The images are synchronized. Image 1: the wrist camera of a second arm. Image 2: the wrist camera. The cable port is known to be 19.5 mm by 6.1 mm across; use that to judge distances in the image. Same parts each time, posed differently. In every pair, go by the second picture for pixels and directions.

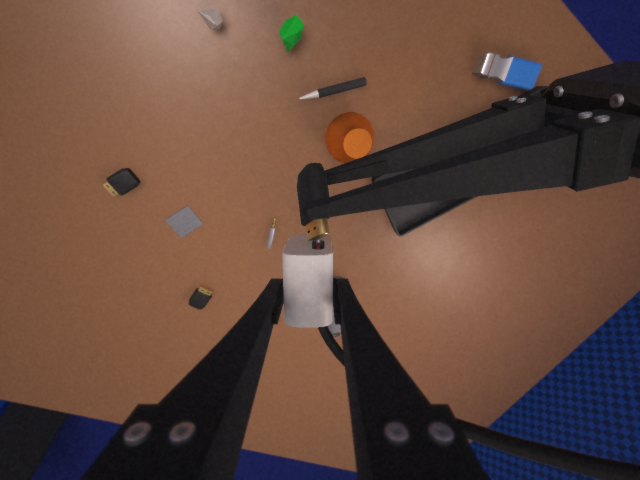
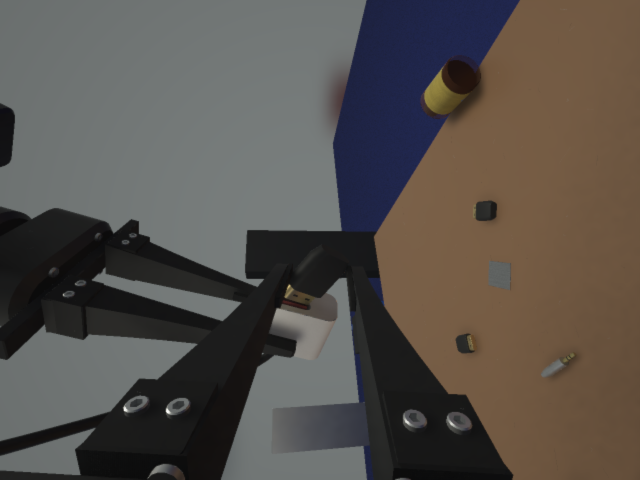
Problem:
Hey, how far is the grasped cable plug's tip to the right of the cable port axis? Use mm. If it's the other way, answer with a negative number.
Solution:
-0.1

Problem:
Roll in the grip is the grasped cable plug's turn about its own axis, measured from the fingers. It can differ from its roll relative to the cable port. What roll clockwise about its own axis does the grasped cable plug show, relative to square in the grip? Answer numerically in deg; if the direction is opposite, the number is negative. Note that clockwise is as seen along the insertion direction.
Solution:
-28

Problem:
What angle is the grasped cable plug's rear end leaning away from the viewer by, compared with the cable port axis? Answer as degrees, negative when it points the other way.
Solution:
11

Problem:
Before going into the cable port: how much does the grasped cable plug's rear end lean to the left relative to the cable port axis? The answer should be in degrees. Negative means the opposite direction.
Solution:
-19

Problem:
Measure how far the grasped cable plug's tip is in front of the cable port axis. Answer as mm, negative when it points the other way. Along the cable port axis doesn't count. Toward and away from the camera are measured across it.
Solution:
0.0

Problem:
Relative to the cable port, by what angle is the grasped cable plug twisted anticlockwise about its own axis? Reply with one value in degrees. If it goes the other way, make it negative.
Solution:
23

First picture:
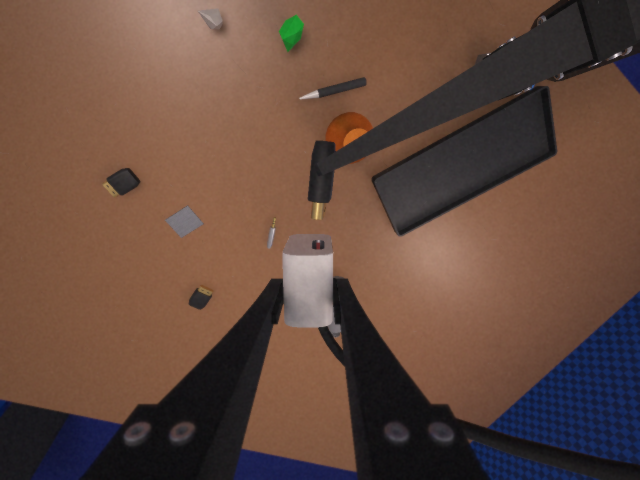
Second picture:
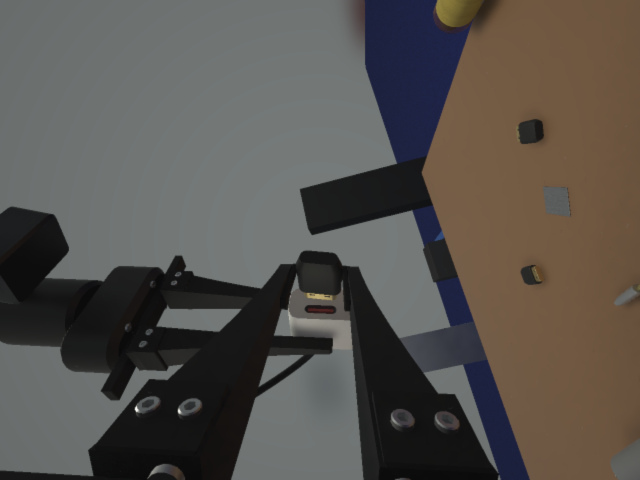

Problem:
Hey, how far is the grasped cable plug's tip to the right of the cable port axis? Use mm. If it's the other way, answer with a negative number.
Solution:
0.0

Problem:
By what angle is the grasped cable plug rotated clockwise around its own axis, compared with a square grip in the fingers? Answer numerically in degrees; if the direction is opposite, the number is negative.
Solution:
5

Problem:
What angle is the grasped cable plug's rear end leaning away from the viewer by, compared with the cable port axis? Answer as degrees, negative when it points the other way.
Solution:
-6

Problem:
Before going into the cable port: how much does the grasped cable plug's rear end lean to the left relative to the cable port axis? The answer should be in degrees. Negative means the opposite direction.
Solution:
2

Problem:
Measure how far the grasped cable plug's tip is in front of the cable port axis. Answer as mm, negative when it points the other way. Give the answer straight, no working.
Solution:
0.0

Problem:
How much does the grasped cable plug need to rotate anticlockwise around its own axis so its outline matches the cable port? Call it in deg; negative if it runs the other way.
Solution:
5
